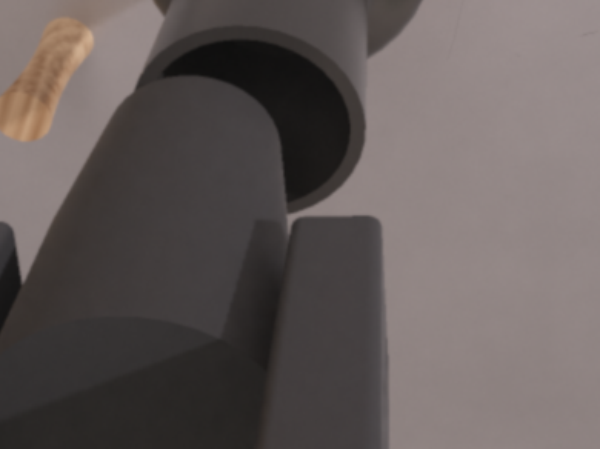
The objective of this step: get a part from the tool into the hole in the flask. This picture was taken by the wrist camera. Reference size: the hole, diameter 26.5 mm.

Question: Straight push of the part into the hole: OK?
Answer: No. Swing the part's tail end 3° to the left, pivoting on its leading end. Shift the part 6.0 mm to the right and 2.4 mm nearer to the camera. Then push it straight in.

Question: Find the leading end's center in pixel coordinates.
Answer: [193, 148]

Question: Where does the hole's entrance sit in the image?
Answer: [247, 127]

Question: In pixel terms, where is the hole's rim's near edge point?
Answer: [270, 42]

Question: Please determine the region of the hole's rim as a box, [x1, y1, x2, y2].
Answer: [145, 39, 350, 207]

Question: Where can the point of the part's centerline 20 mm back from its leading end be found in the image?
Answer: [165, 277]

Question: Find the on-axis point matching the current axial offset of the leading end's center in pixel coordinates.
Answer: [243, 144]

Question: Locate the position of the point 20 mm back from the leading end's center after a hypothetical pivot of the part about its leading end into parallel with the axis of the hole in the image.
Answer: [155, 276]

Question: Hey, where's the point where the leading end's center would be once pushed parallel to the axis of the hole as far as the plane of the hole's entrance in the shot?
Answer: [198, 131]
